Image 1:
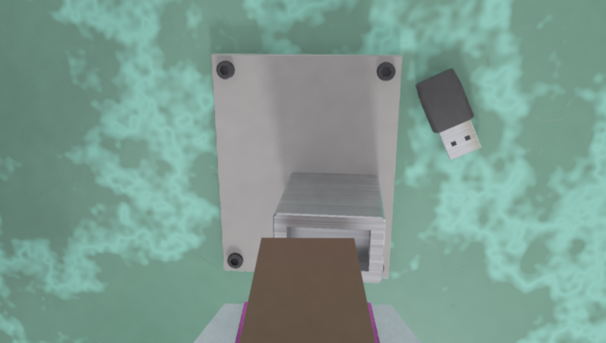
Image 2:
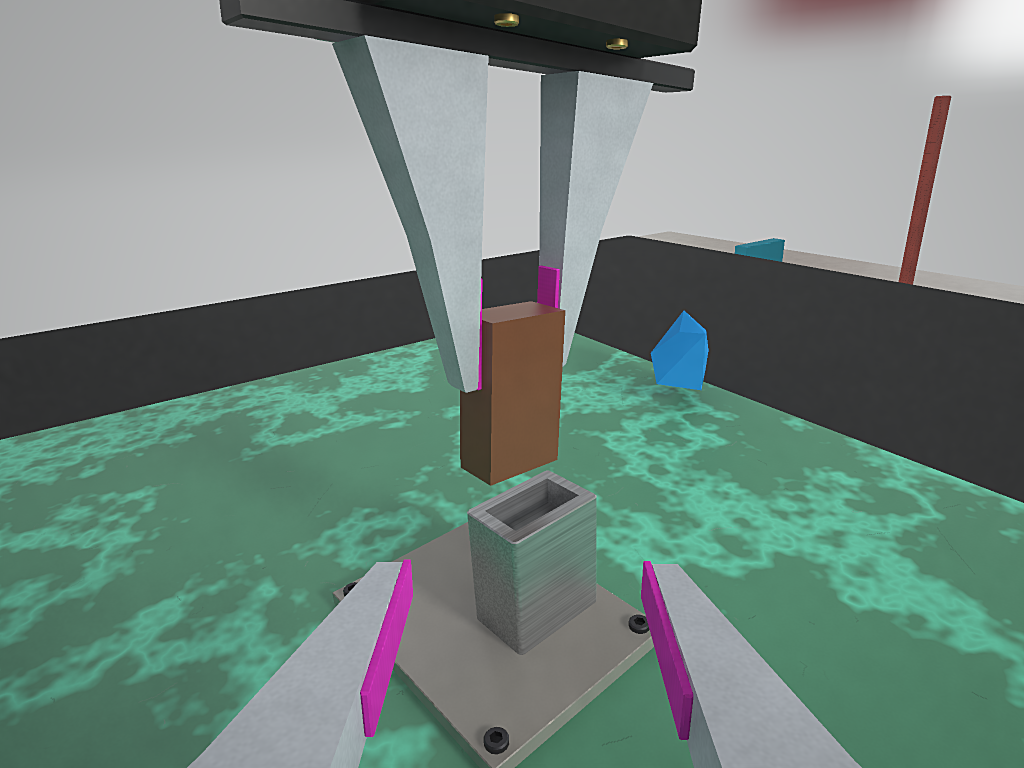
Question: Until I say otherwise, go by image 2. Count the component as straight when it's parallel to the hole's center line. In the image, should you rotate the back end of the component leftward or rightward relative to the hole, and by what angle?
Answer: Leftward, 4°
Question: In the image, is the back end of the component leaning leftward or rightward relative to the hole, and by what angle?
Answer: Rightward, 4°
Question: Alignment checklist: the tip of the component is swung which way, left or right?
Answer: left
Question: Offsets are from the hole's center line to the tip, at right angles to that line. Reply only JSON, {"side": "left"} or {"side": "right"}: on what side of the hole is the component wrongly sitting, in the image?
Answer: {"side": "left"}
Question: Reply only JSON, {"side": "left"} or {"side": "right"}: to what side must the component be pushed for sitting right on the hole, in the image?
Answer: {"side": "right"}
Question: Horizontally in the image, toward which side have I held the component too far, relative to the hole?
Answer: The left.
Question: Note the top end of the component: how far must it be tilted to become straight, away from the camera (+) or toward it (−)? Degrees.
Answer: -3°
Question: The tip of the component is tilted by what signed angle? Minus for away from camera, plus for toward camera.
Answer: +3°
